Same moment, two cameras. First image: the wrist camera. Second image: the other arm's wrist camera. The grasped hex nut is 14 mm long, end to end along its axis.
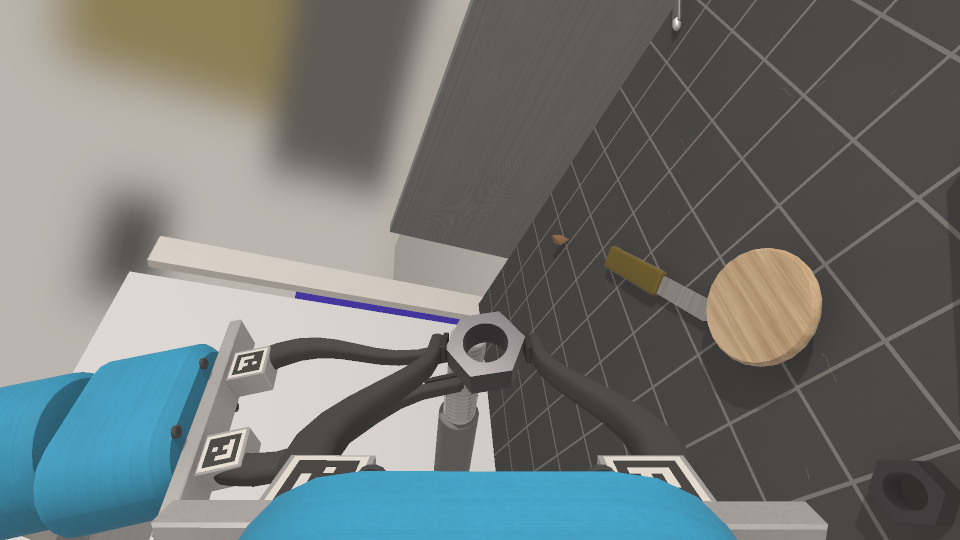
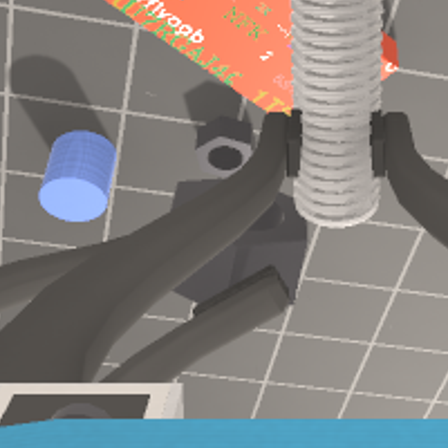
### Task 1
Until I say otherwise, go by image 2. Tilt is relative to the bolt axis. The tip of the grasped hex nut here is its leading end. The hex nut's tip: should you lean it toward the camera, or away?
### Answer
toward
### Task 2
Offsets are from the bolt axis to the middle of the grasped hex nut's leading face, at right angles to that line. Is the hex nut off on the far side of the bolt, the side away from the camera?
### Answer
Yes
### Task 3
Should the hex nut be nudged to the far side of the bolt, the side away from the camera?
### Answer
No
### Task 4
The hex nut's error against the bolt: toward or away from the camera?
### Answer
Away
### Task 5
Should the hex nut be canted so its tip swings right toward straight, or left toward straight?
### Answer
Left
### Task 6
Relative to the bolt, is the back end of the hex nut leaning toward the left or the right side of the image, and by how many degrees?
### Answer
Toward the left side, 12 degrees
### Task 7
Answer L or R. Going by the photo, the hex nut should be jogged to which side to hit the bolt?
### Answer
R
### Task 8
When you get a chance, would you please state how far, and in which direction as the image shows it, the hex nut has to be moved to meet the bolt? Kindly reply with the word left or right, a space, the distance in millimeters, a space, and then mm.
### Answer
right 17.8 mm
